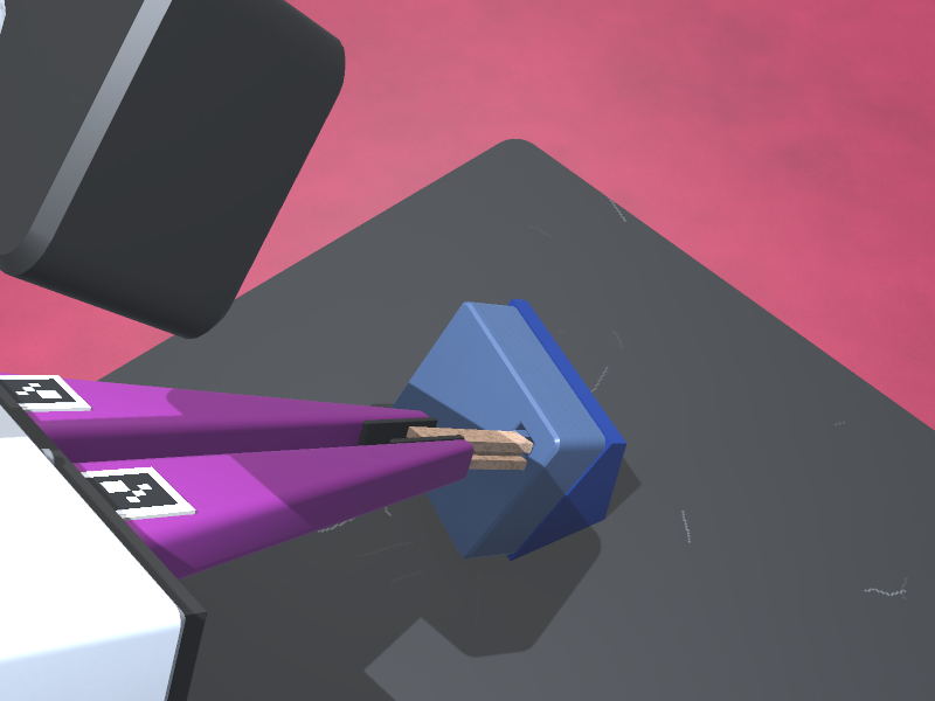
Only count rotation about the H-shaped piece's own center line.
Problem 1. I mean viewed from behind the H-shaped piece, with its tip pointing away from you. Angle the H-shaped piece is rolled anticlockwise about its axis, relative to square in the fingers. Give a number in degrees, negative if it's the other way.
0
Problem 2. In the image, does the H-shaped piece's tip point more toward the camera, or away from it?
Away
